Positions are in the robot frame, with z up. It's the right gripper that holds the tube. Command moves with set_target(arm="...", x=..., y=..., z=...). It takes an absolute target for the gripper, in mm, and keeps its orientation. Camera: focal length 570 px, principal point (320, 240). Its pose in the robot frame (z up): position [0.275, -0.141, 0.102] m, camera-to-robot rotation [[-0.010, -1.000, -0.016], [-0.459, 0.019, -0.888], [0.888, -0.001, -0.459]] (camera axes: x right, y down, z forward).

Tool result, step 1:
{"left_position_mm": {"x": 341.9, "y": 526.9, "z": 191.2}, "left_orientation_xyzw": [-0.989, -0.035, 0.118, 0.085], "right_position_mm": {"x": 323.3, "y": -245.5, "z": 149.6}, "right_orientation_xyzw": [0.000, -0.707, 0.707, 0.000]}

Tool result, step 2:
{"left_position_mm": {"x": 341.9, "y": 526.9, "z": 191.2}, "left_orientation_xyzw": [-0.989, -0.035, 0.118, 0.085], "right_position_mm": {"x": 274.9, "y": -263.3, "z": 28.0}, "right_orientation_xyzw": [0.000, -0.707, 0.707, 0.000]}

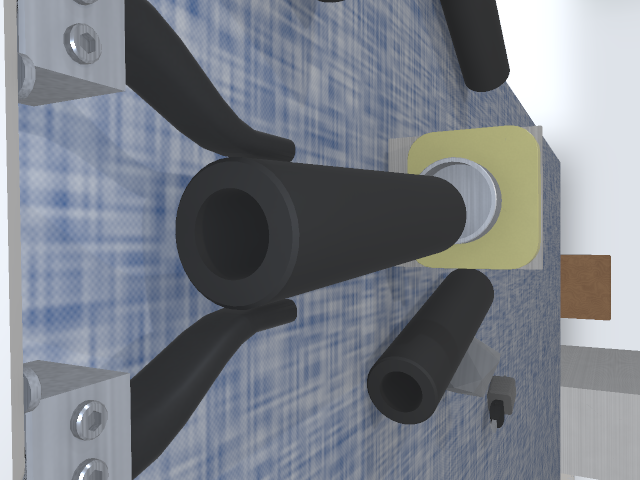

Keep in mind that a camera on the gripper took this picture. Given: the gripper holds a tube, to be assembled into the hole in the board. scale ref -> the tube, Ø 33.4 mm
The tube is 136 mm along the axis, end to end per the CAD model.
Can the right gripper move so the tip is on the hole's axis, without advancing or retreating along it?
set_target(arm="right", x=281.4, y=-263.3, z=34.8)
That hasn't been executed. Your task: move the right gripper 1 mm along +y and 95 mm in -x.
set_target(arm="right", x=179.9, y=-262.3, z=28.0)
